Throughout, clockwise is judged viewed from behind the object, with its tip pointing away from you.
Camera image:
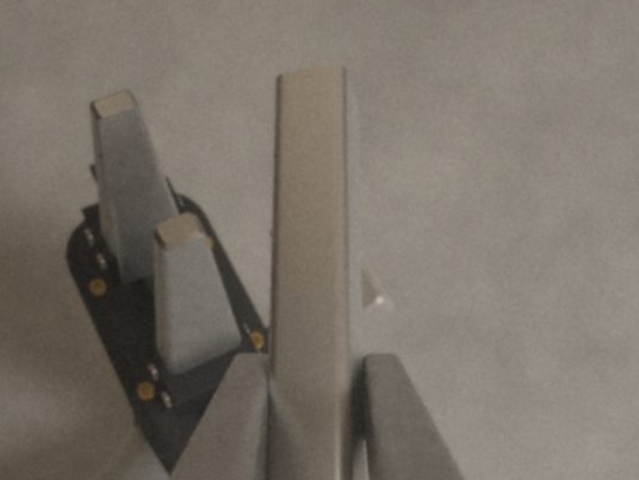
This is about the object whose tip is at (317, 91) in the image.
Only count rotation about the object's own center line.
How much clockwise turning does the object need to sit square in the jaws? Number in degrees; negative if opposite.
15.1
